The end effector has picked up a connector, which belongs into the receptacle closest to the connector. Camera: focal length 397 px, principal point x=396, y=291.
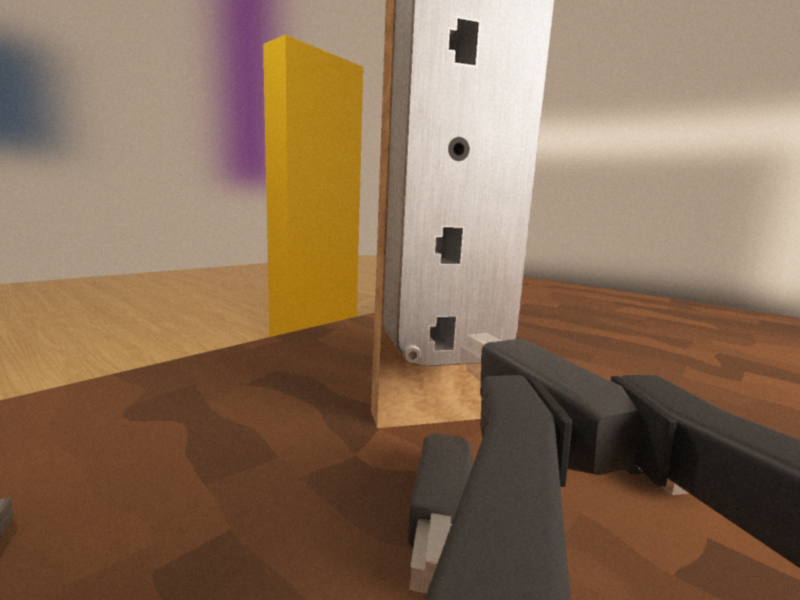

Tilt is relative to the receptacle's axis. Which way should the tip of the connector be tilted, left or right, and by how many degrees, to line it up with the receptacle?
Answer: Right, 3.4 degrees
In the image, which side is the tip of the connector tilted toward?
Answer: Left
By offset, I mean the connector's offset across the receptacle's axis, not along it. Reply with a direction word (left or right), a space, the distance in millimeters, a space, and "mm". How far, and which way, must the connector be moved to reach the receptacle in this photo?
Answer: left 4.0 mm
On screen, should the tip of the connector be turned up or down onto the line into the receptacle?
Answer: up
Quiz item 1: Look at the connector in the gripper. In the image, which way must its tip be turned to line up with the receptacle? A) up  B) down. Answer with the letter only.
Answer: A
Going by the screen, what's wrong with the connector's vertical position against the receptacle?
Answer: It's low
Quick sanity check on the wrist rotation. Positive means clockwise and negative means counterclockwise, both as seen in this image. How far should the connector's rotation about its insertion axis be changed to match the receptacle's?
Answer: 2.8°
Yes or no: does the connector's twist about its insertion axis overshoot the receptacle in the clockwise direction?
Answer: No
